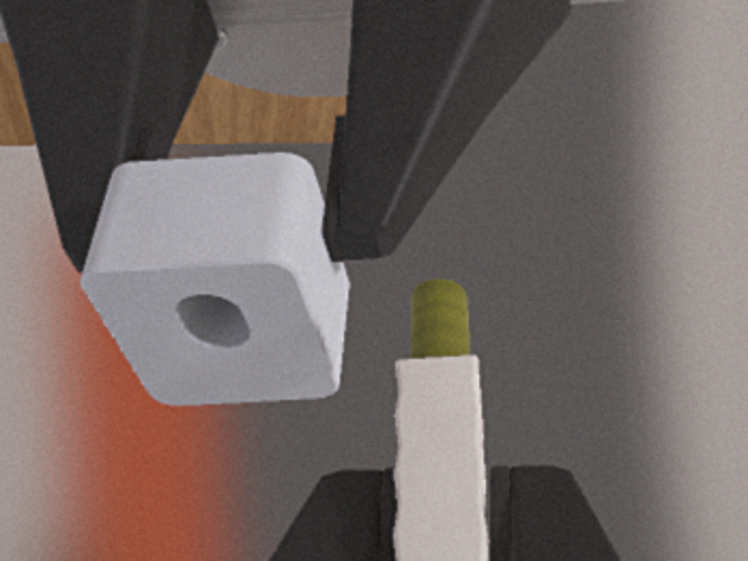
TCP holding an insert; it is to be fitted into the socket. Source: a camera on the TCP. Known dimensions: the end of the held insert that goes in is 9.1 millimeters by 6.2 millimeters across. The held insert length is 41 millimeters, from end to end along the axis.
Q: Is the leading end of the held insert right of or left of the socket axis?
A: right
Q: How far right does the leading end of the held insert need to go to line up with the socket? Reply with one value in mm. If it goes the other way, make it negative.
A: -25
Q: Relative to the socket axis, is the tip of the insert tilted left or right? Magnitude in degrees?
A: left, 2 degrees
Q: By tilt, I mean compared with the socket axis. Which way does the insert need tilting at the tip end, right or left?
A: Right
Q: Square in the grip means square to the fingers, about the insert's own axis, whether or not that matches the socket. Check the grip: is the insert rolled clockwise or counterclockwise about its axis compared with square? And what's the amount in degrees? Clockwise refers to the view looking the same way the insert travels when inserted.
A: 0 degrees
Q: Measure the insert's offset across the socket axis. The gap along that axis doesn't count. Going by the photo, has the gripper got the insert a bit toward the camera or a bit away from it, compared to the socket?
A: A bit toward the camera, 9 mm.
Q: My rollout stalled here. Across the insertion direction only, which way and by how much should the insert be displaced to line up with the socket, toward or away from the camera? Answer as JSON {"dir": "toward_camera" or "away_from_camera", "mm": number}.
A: {"dir": "away_from_camera", "mm": 9}
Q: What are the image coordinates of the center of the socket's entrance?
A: (213, 322)
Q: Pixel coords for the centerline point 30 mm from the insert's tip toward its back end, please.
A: (444, 555)
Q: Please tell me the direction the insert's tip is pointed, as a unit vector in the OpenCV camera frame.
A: [-0.07, -0.75, 0.65]
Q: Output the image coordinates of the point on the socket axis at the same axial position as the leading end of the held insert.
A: (212, 325)
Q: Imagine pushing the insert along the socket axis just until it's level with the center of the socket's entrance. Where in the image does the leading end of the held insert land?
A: (439, 301)
